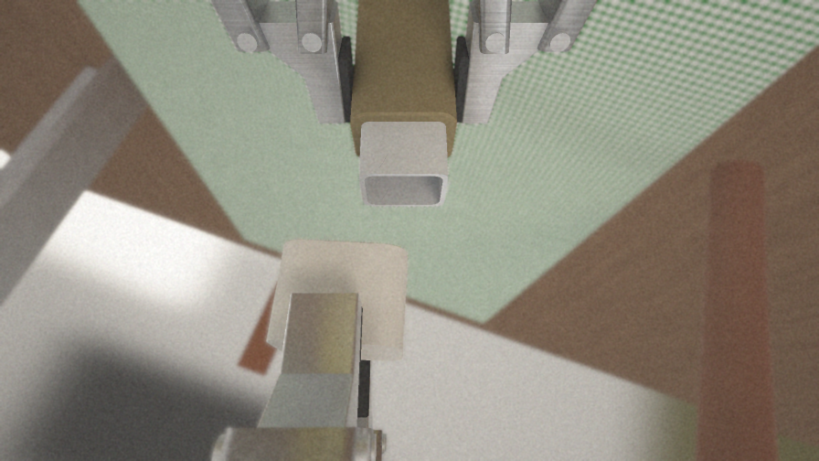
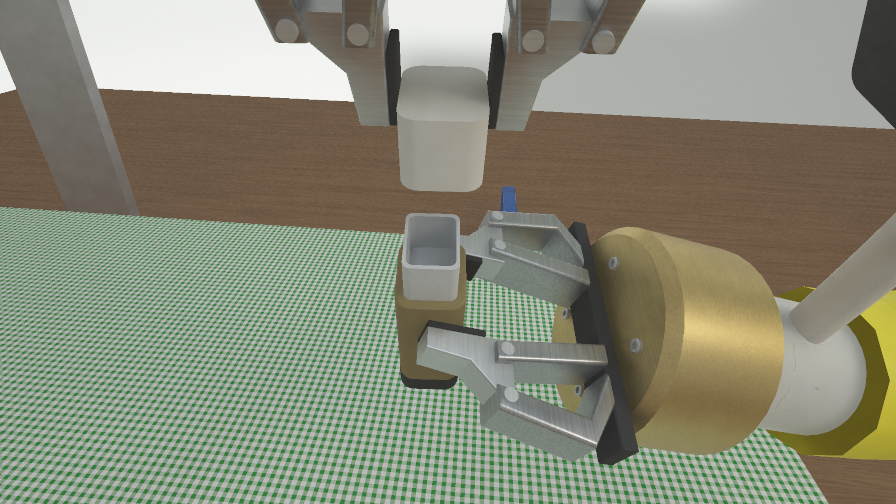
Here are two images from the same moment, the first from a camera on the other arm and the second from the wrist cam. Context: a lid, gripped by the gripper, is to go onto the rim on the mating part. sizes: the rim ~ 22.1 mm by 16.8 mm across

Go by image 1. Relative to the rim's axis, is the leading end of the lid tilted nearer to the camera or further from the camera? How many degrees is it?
Nearer, 1°

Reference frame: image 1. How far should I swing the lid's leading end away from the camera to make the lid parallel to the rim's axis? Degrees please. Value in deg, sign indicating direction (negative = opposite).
1

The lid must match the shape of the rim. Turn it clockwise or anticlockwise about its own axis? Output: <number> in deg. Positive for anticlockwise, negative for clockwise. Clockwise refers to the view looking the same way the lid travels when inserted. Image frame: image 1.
0

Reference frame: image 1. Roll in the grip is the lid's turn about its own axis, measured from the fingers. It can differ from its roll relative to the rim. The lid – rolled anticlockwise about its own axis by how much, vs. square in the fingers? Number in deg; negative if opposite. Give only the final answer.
0

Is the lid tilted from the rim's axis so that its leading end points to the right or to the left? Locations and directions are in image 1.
Right

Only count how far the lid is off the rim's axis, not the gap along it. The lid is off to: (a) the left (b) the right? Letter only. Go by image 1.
a

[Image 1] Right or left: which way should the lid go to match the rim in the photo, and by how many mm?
Right, 12.9 mm

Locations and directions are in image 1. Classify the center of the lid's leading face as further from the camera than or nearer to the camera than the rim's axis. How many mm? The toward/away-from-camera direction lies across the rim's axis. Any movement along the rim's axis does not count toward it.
Nearer, 1.4 mm

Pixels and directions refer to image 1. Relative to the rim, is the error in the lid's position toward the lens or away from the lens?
Toward the lens
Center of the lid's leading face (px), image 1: (349, 258)
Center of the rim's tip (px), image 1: (403, 191)
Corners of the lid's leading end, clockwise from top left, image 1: (278, 237), (408, 243), (407, 276), (300, 271)
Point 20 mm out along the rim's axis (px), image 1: (403, 264)
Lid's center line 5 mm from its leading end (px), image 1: (346, 279)
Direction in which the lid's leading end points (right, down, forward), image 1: [0.06, -0.91, 0.41]
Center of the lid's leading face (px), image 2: (442, 160)
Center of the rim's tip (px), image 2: (431, 239)
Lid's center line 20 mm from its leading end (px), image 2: (443, 96)
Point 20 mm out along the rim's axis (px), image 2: (432, 190)
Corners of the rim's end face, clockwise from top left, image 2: (406, 212), (459, 214), (460, 270), (400, 268)
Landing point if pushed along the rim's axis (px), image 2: (440, 209)
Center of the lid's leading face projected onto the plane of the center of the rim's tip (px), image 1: (353, 186)
